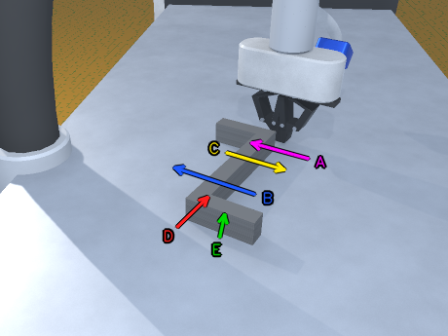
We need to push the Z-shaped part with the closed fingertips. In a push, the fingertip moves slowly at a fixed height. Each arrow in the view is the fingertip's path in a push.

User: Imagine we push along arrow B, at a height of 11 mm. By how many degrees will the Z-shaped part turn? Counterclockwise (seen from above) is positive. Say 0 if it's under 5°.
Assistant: -42
